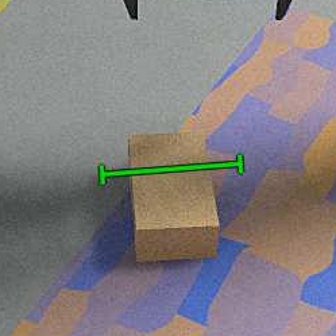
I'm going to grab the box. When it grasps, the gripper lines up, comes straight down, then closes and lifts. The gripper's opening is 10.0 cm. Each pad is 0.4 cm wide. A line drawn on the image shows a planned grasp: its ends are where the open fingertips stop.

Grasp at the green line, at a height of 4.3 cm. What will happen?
The fingers miss it, and close on air.
